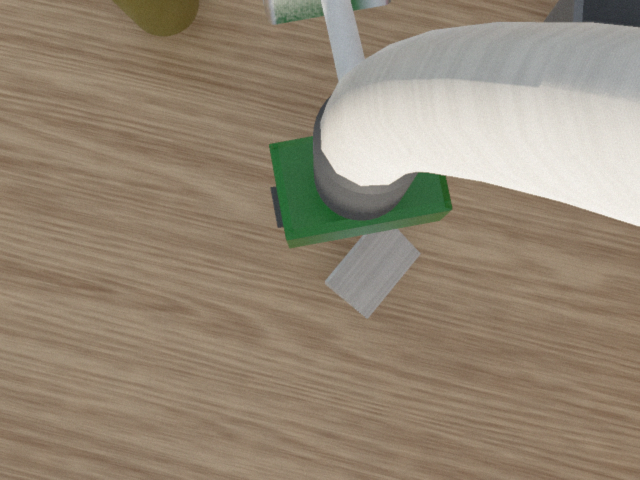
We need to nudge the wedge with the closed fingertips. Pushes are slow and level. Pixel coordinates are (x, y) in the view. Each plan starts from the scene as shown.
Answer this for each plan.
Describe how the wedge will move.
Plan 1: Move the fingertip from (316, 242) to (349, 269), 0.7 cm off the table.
It slides, and turns counterclockwise by about 30° (seen from above).
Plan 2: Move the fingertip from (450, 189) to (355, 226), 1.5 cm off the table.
It slides, and turns counterclockwise by about 35° (seen from above).
